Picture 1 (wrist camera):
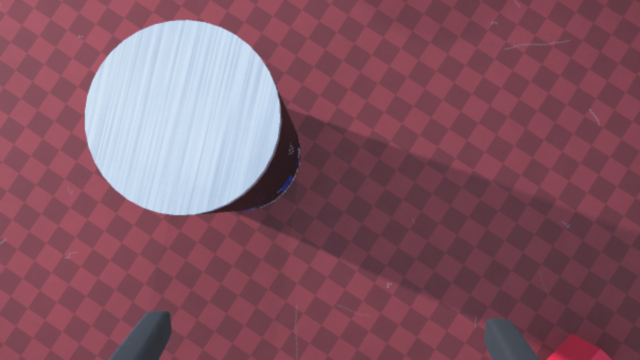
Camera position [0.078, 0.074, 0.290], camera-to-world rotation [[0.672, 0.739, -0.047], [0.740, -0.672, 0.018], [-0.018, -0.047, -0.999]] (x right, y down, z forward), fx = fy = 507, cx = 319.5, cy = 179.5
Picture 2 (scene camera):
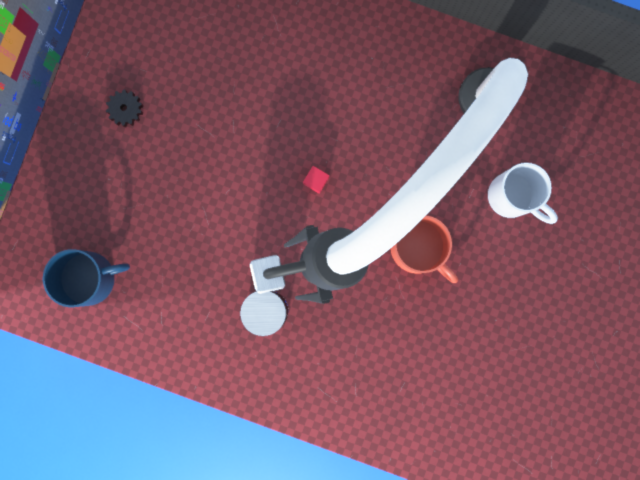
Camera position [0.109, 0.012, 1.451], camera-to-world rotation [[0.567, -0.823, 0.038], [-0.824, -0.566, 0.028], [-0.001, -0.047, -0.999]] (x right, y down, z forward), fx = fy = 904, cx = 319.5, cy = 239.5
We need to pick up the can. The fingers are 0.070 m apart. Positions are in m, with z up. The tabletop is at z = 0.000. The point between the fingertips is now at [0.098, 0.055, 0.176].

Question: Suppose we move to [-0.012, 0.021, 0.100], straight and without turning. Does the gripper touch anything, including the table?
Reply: Yes.

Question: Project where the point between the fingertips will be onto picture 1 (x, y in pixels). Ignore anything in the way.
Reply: [66, 120]

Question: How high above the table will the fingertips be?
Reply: 0.100 m
